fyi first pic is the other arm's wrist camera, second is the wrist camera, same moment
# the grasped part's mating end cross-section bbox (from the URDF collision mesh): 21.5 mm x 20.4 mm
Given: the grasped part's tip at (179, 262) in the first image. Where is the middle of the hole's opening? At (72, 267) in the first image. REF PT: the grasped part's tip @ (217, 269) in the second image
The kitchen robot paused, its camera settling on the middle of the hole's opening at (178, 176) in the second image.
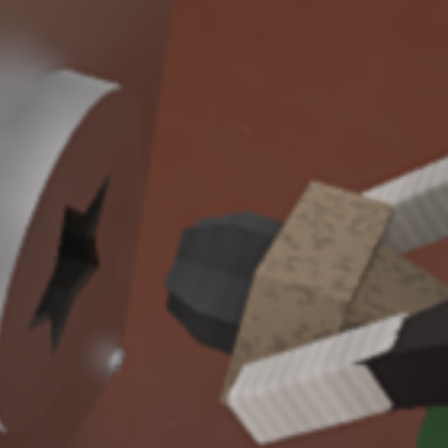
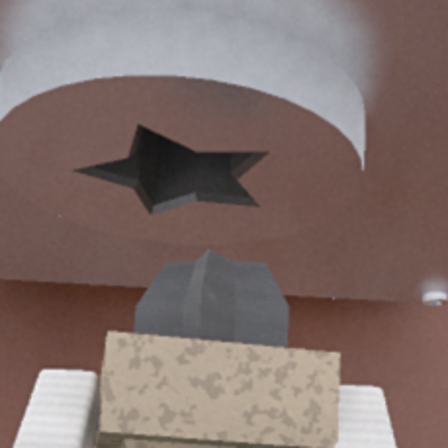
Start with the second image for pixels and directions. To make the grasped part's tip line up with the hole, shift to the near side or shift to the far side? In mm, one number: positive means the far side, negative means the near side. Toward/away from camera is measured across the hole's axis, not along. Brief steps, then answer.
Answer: The second image: tip at (217, 269), hole at (178, 176)
The first image: tip at (179, 262), hole at (72, 267)
Let g be the gap along the axis, d the offset away from the second image's camera, and s the offset to the right in the second image
s ≈ 6.6 mm
In the second image it looks 12.5 mm out along the axis: 0.9 g + 0.43 d - 0.01 s = 12.5
In the first image it looks -6.0 mm across the axis (down is positive): 0.77 d - 0.64 s = -6.0
Solving: g = 15.1 mm, d = -2.3 mm
Answer: 2.3
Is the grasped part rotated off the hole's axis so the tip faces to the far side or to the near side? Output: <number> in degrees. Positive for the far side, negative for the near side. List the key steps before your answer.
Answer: If it were straight, the grasped part would be seen about 70° from end-on
It's seen about 70° from end-on
Its rear end leans 70 - 70 = 0°
Answer: 0
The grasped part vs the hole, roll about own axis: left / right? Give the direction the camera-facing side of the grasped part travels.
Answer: Right
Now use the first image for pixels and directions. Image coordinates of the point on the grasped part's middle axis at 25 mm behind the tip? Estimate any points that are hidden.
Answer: (338, 313)
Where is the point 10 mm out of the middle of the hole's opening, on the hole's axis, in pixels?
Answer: (131, 287)
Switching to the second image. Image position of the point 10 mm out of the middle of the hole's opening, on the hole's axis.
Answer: (174, 239)
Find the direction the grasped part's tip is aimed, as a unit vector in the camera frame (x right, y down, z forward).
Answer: [0.05, -0.97, 0.22]
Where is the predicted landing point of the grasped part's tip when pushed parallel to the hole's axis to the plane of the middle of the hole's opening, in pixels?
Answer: (222, 173)
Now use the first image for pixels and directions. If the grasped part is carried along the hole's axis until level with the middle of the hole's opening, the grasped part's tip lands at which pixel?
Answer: (90, 233)
